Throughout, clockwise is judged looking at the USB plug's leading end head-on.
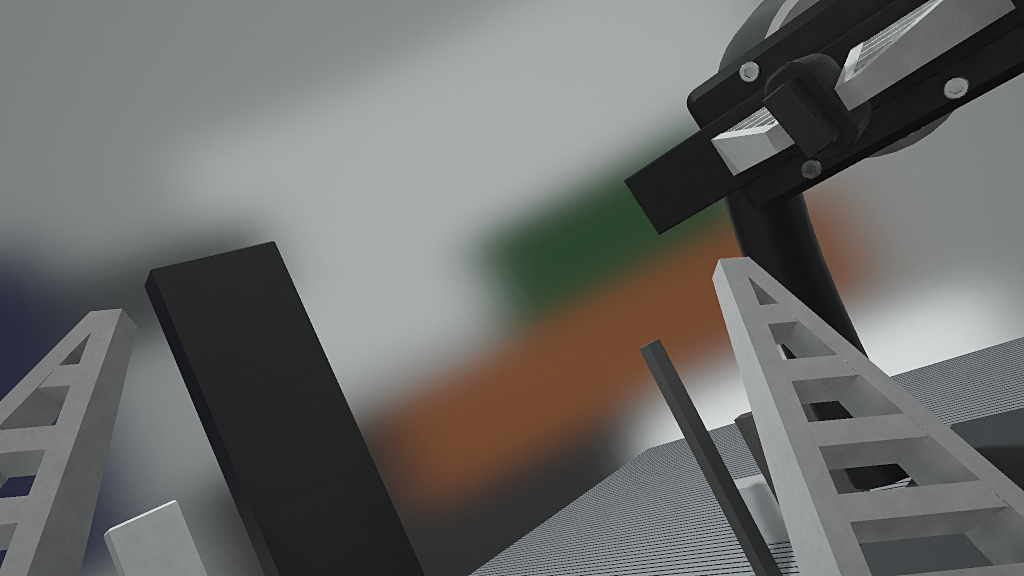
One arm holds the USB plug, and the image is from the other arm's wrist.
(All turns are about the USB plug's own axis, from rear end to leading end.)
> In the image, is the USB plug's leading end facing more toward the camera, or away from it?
toward
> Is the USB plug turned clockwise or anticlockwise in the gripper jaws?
anticlockwise
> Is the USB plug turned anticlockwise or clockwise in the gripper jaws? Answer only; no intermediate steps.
anticlockwise
